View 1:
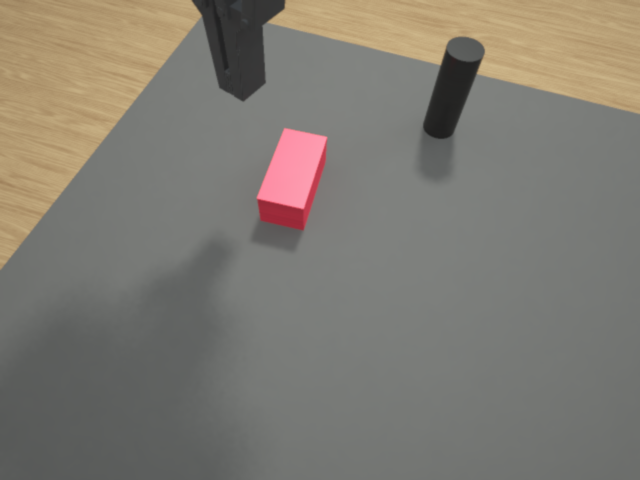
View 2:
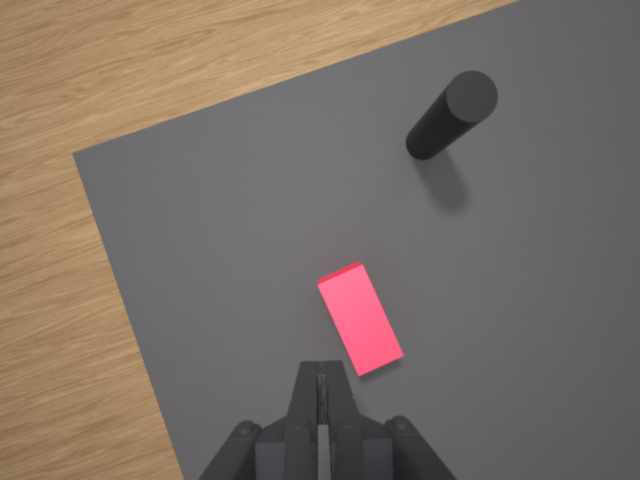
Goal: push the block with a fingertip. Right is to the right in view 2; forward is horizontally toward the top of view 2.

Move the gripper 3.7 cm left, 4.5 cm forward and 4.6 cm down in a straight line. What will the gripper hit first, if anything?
Nothing
